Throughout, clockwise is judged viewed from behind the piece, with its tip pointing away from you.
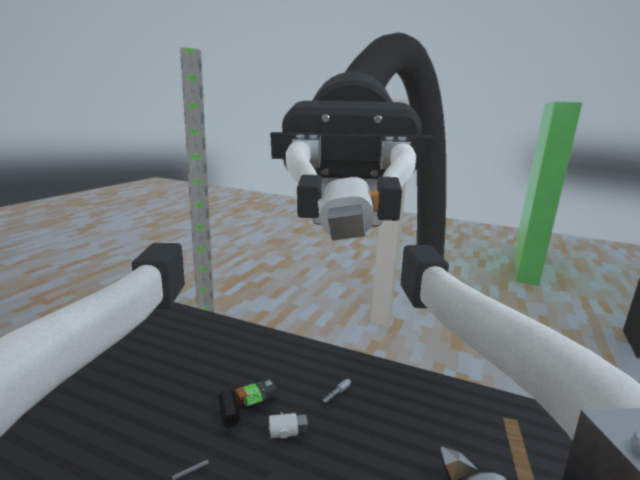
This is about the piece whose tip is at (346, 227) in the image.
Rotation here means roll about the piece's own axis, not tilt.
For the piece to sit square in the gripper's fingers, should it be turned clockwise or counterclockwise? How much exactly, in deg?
Counterclockwise, 10°
